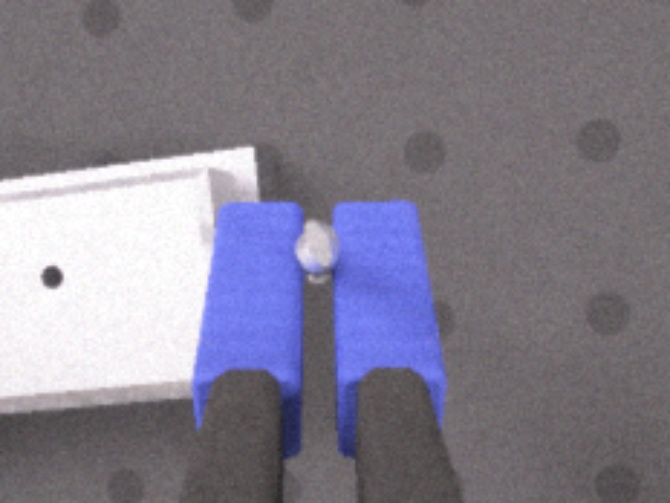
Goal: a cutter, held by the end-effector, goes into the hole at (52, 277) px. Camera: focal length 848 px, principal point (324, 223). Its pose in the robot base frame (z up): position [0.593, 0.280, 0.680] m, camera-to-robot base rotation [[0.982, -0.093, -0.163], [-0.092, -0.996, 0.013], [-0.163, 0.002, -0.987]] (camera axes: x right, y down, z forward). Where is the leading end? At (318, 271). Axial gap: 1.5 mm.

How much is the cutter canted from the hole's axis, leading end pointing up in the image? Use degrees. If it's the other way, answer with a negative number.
-3

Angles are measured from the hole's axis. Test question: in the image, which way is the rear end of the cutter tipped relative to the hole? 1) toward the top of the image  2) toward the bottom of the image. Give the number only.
1

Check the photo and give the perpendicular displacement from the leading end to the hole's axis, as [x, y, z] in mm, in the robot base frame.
[-40.2, 2.4, 0.0]

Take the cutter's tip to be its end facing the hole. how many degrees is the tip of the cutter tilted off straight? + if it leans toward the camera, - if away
-11°

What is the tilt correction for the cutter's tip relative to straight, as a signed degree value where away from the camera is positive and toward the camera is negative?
-11°

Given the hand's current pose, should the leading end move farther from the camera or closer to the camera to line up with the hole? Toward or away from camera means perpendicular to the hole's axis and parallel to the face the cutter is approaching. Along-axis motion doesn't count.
farther

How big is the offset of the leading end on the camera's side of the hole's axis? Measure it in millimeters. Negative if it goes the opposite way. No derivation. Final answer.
+39.9

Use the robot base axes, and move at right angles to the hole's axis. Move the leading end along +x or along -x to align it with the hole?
-x
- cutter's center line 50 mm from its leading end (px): (318, 250)
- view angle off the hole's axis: 27°
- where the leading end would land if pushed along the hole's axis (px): (320, 270)
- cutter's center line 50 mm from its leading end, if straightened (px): (212, 306)
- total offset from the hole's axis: 40.3 mm
